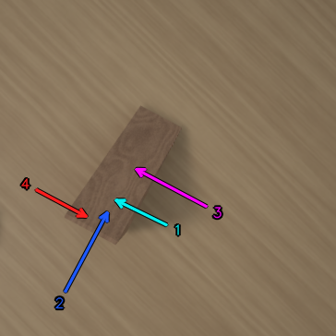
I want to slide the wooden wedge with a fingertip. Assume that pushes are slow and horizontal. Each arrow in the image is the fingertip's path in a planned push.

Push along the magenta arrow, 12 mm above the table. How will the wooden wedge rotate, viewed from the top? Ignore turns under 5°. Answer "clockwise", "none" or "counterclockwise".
counterclockwise
